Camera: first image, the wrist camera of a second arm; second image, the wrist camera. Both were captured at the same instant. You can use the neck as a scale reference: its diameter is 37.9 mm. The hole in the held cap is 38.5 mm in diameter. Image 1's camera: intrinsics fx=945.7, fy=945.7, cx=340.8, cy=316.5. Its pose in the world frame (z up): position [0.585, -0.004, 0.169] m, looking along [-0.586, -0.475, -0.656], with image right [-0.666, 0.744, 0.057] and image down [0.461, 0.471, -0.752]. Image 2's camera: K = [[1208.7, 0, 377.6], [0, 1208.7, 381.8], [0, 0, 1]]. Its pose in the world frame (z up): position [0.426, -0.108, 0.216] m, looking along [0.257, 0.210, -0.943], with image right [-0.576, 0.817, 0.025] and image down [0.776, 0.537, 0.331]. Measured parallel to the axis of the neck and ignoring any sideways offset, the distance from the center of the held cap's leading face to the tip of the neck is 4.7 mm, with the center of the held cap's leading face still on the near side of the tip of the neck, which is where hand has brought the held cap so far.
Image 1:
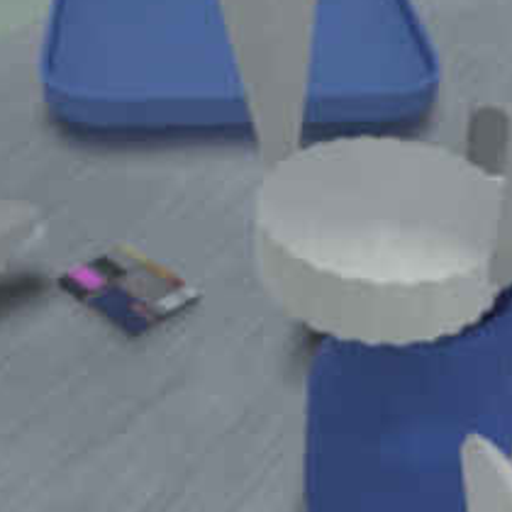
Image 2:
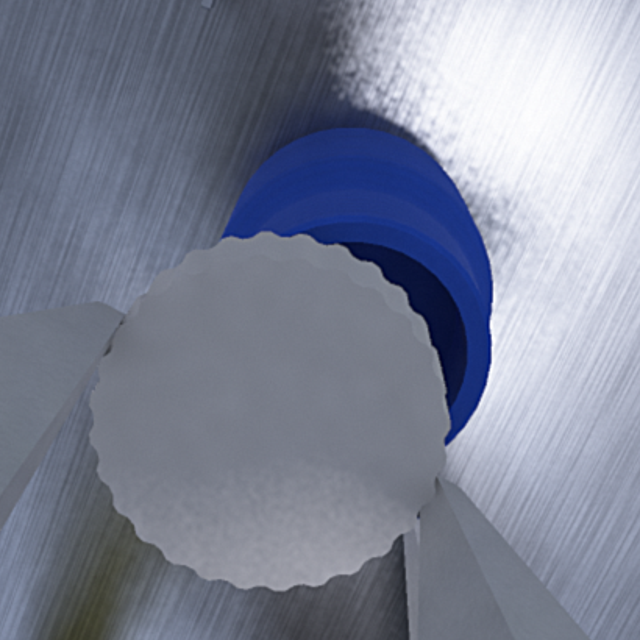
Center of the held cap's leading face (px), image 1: (378, 261)
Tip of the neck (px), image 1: (433, 275)
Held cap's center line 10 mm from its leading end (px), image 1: (383, 216)
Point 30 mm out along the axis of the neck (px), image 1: (455, 133)
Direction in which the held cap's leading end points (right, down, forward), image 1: [-0.06, 0.75, 0.66]
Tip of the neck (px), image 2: (353, 354)
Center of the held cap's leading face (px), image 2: (275, 395)
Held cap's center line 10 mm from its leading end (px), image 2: (271, 423)
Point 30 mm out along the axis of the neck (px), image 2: (354, 437)
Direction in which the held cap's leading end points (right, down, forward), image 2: [-0.02, -0.33, 0.94]
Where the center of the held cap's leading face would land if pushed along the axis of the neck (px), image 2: (277, 383)
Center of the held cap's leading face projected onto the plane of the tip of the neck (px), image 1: (376, 282)
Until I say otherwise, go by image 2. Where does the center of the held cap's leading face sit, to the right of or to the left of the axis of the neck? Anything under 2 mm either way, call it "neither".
Left
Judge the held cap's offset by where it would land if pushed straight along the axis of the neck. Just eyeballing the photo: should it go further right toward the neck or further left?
It should go further right.
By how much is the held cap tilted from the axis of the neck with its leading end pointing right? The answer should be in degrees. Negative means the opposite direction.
0
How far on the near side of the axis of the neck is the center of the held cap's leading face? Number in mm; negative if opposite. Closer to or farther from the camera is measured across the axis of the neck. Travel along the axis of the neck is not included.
-5
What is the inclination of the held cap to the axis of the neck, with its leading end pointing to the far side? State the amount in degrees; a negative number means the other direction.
0
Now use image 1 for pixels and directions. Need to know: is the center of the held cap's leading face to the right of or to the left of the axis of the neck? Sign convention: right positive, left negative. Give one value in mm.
-10
